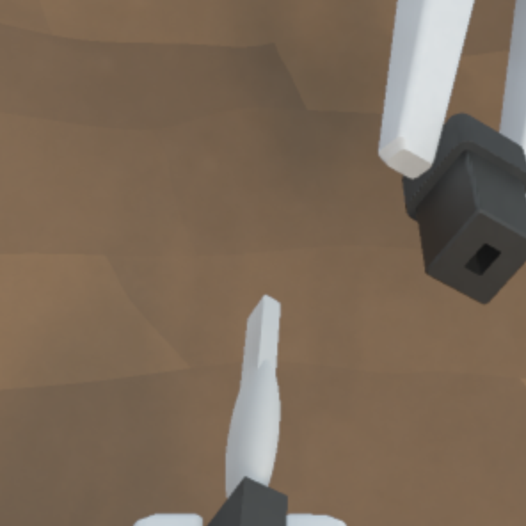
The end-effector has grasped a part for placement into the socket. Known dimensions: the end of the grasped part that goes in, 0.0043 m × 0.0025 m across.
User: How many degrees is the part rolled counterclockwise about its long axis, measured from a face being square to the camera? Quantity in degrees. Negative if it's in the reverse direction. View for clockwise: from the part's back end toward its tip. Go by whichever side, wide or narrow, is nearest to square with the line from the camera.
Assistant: -26

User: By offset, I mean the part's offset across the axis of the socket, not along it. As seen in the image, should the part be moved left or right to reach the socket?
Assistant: Right

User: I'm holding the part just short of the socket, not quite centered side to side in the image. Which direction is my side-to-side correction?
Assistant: Rightward.

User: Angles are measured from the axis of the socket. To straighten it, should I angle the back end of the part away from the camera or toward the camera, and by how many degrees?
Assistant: Away from the camera, 4 degrees

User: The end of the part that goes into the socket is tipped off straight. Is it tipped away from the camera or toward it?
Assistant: away

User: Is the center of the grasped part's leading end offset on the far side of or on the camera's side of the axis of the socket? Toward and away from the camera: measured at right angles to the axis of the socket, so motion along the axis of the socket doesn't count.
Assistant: Camera's side

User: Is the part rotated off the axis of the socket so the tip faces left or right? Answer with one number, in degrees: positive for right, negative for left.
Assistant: 1

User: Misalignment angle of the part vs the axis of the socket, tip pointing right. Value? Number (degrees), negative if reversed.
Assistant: 1

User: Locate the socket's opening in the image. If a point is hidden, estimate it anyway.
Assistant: [482, 259]

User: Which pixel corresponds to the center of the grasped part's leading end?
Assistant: [264, 302]

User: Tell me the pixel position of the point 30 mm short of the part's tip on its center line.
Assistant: [251, 457]

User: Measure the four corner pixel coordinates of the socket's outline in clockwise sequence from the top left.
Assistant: [484, 242], [502, 252], [480, 276], [463, 267]

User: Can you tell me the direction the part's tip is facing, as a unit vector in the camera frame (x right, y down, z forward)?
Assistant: [-0.03, -0.45, 0.89]

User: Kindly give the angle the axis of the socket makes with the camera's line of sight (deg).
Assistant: 37 deg

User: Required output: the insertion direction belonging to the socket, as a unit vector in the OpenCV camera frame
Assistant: [-0.06, -0.51, 0.86]

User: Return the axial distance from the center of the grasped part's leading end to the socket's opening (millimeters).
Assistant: 8 mm

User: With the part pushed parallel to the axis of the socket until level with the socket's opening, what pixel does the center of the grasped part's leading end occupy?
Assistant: [266, 264]

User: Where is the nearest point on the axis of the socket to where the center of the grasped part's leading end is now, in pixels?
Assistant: [490, 297]
